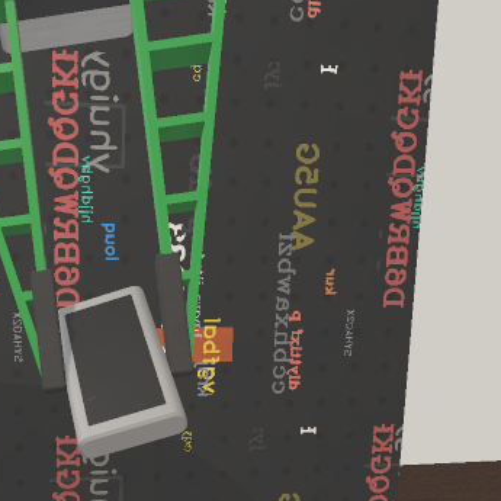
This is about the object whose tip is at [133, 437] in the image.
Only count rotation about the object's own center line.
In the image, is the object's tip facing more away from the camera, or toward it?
Toward

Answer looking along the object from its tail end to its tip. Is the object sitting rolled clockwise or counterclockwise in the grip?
Clockwise
